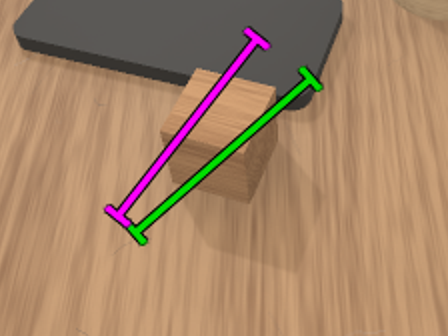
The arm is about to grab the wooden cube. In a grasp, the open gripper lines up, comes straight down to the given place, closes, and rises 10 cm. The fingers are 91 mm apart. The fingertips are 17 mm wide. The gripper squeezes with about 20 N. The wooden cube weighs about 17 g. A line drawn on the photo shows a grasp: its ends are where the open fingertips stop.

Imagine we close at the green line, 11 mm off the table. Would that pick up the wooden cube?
Yes.
